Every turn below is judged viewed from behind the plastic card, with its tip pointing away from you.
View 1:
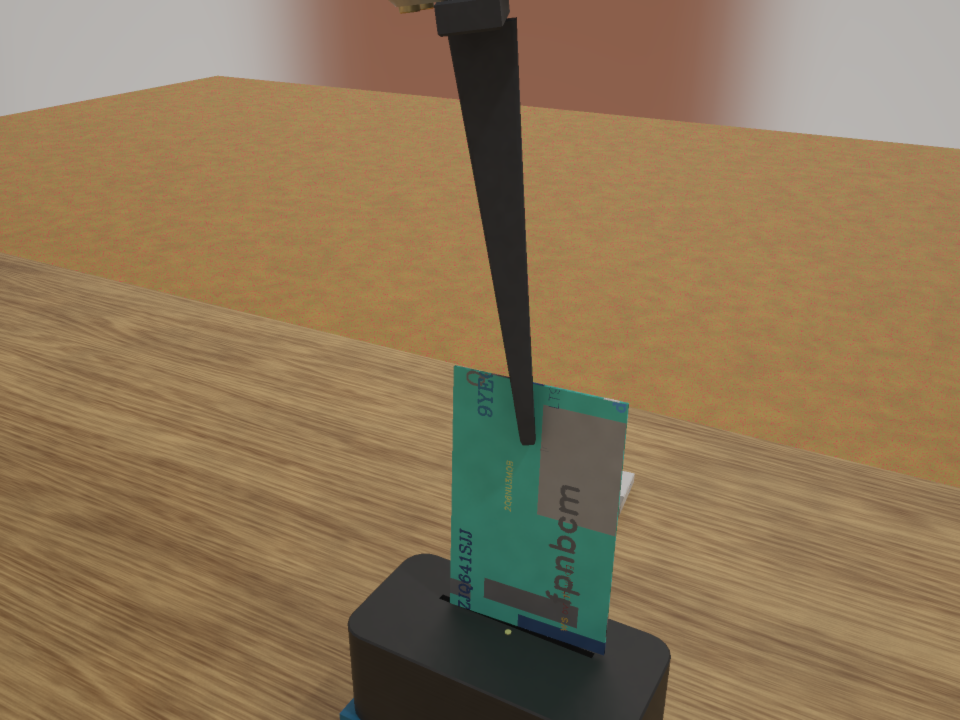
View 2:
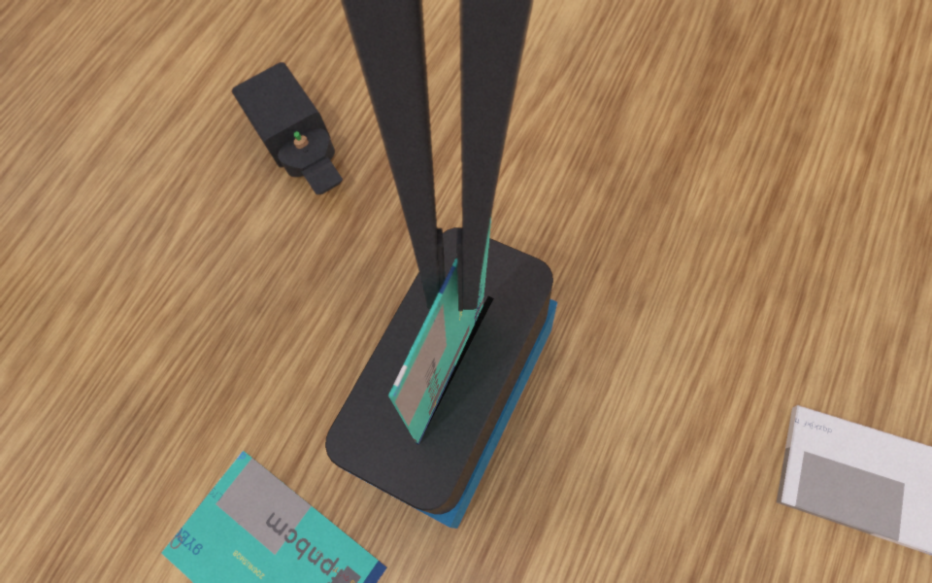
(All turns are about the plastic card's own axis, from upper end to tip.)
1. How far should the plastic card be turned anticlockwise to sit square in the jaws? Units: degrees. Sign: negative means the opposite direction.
24
